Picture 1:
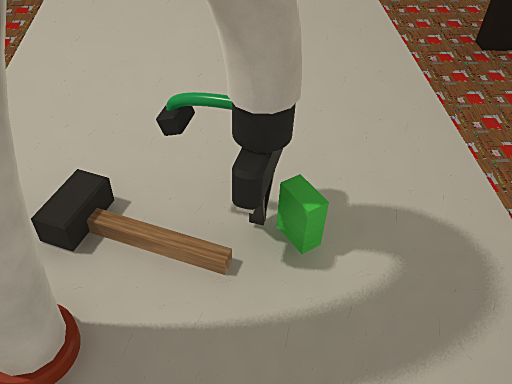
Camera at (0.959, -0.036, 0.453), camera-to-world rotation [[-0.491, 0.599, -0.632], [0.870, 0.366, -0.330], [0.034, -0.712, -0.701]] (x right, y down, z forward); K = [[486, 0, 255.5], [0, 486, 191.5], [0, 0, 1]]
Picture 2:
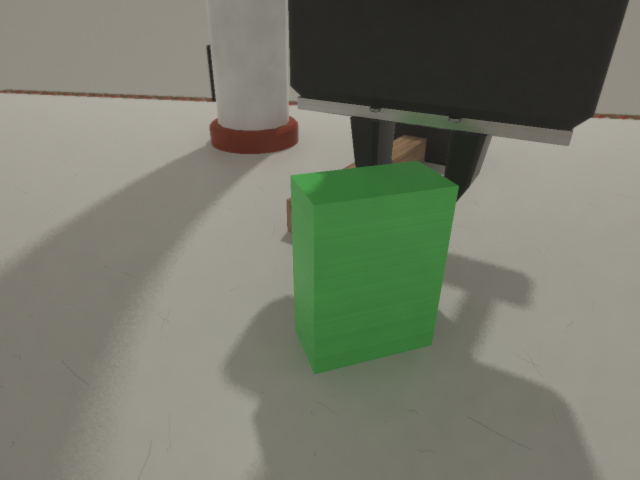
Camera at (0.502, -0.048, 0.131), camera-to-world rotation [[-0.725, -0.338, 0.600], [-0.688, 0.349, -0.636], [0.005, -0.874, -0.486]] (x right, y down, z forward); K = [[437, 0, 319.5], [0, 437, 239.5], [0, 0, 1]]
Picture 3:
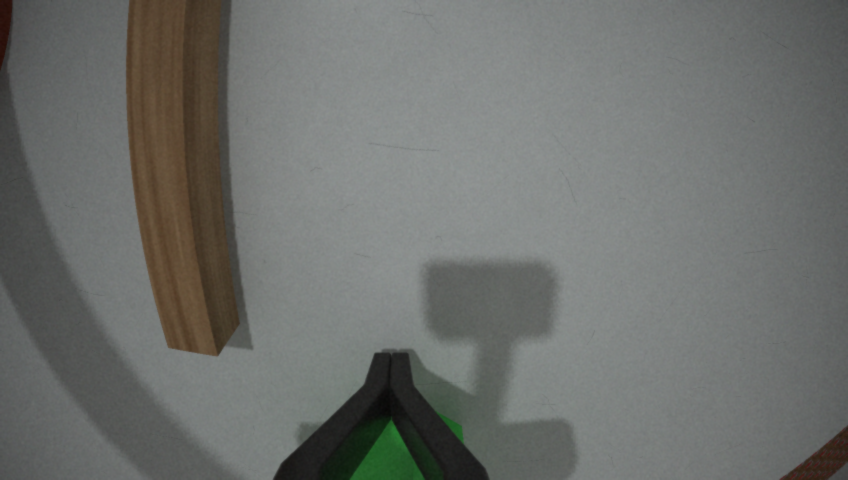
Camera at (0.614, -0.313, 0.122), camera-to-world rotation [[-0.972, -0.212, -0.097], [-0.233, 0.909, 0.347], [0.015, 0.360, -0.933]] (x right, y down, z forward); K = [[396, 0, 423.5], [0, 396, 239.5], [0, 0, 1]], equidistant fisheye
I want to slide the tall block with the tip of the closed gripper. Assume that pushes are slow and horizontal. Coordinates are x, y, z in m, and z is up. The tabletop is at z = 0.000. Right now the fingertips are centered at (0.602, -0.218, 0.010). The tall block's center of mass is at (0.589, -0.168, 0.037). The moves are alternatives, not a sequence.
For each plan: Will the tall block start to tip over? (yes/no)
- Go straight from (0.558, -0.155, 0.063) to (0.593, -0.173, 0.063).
yes
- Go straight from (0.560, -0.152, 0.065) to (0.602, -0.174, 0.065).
yes
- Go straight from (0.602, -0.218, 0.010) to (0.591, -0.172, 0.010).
no
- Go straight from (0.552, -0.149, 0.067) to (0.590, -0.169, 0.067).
yes
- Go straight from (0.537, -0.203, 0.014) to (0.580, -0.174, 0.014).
no
